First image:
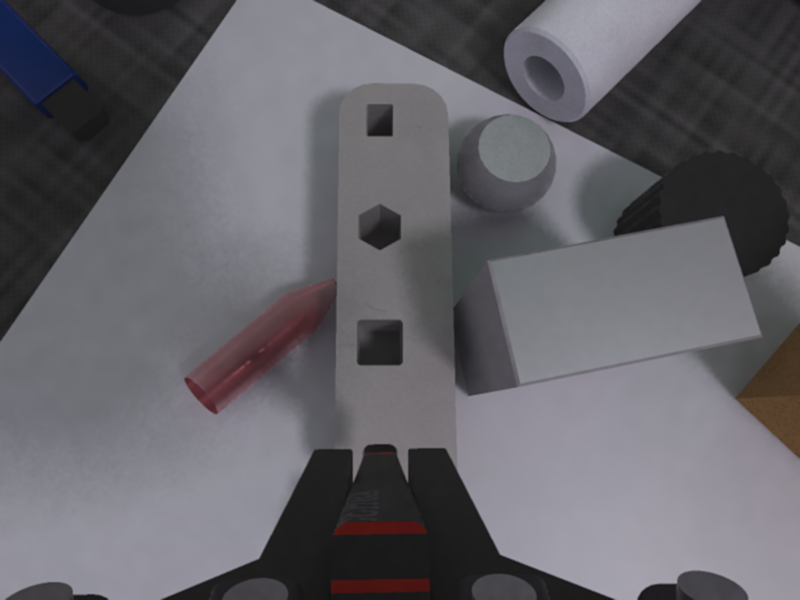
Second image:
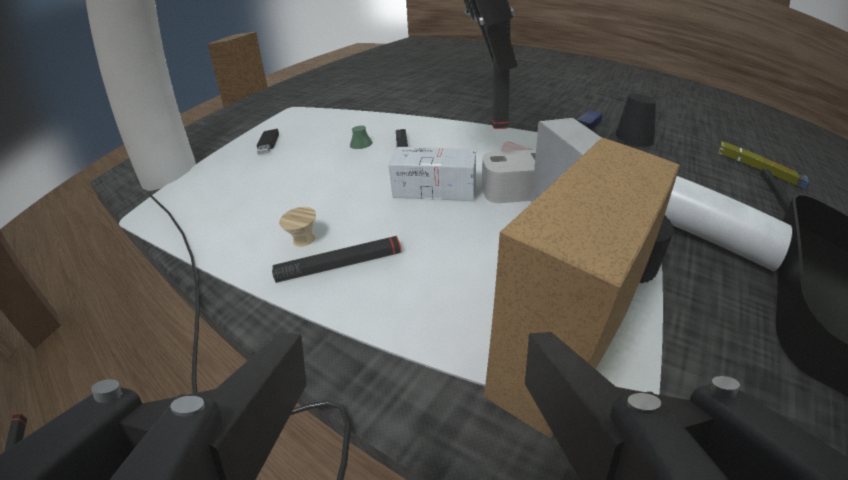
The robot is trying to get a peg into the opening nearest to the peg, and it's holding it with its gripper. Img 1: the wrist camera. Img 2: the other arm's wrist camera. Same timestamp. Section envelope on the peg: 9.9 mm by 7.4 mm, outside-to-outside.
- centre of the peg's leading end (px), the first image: (380, 476)
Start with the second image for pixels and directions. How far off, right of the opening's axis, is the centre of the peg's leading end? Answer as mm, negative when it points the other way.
0
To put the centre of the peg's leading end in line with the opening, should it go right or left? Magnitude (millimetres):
0 mm
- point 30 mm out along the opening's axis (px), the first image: (380, 481)
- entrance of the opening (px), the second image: (498, 158)
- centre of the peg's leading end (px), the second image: (500, 126)
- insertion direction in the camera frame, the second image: [0.06, 0.78, 0.62]
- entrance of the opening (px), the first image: (380, 467)
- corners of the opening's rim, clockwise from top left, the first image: (362, 444), (397, 444), (397, 491), (362, 491)
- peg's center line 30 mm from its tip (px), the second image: (501, 84)
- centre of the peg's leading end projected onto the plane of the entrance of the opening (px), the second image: (498, 158)
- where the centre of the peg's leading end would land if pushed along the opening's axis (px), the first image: (380, 466)
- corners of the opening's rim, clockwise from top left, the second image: (489, 156), (504, 155), (507, 161), (491, 162)
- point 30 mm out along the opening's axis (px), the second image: (499, 119)
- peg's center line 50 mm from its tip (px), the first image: (380, 522)
